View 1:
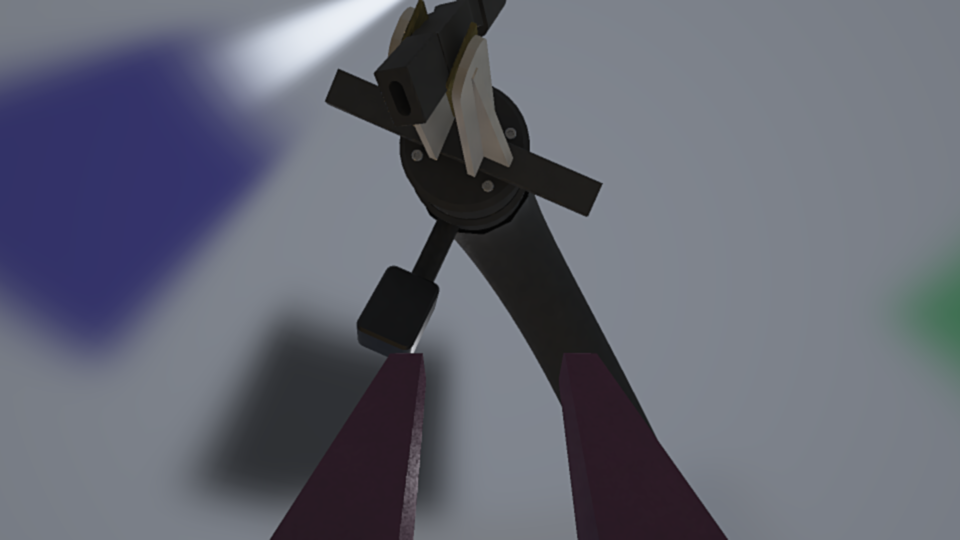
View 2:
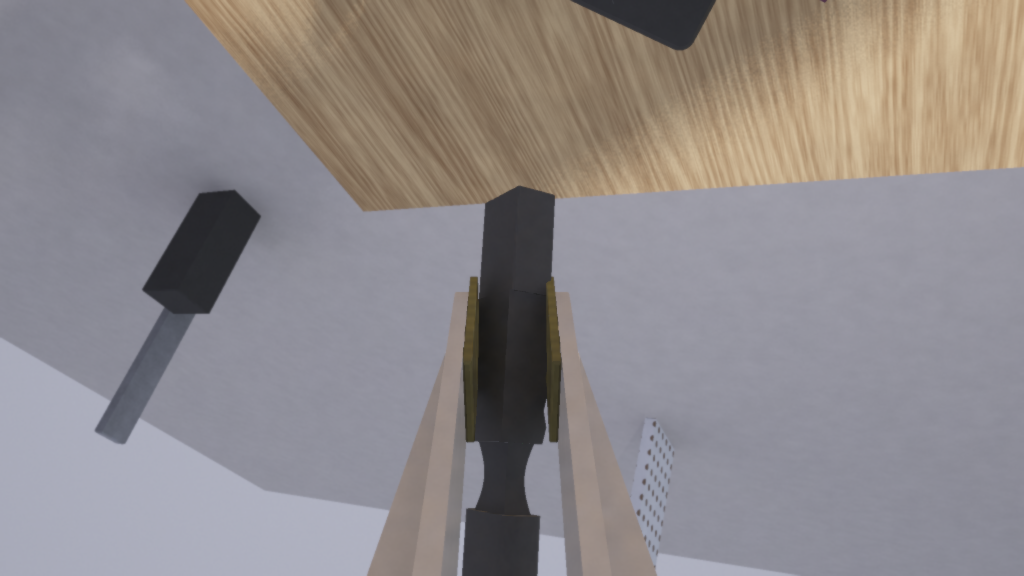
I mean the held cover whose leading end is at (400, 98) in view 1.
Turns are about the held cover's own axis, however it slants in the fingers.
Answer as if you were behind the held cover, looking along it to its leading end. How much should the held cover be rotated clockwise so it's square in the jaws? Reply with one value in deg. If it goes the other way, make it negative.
-31
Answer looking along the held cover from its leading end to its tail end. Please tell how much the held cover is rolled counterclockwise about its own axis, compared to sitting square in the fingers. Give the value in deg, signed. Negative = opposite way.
31
